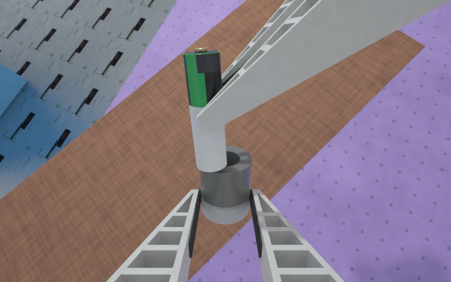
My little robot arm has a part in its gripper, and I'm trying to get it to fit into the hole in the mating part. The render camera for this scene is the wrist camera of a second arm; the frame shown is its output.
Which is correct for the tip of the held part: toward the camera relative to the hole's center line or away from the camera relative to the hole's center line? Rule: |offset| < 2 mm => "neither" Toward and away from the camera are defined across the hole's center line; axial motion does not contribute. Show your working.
Tip at (211, 164), hole at (225, 157)
Gap along the axis ≈ 2.9 mm
Pushed straight in, it lands at (212, 169)
Its miss has a component of 11.7 px toward the camera
Scale that way ≈ 1.09 px/mm
Offset = 11.7 / 1.09 = 10.7 mm
=> toward

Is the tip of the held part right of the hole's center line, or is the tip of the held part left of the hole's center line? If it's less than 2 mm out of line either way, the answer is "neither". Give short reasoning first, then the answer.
Tip at (211, 164), hole at (225, 157)
Gap along the axis ≈ 2.9 mm
Pushed straight in, it lands at (212, 169)
Its miss has a component of 13.5 px left
Scale that way ≈ 2.0 px/mm
Offset = 13.5 / 2.0 = 6.8 mm
=> left

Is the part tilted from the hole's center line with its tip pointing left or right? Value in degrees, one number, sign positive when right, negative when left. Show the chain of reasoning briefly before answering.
Tip at (211, 164)
50 mm back along its center line: (201, 51)
If it were straight, that would be at (208, 52)
The difference has a component of 7.2 px left
At about 2.65 px/mm, that's 7.2 / 2.65 = 2.7 mm
Its back end leans asin(2.7 / 50) = 3° that way, so its tip points right
=> 3

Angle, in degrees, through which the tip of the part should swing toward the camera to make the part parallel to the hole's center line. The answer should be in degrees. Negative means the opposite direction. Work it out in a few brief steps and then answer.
If it were straight, the part would be seen about 57° from end-on
It's seen about 60° from end-on
Its back end leans 60 - 57 = 3° away from the camera, so its tip points toward the camera
=> -3
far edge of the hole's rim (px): (224, 150)
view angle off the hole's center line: 59°
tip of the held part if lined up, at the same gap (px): (225, 152)
